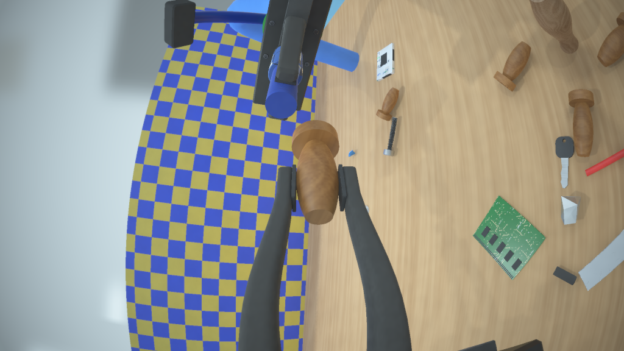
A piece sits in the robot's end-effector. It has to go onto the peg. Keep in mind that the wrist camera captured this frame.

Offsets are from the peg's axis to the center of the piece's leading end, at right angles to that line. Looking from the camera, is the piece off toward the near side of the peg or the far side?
Far side
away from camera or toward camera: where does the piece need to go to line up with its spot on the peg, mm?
toward camera, 23 mm
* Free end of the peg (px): [280, 105]
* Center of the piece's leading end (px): [315, 138]
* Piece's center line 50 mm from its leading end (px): [318, 203]
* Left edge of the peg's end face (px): [265, 105]
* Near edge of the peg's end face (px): [280, 91]
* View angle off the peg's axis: 32 deg
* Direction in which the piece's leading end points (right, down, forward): [-0.02, -0.74, 0.68]
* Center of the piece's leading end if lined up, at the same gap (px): [280, 105]
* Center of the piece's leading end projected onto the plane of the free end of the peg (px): [315, 138]
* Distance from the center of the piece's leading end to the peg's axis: 31 mm
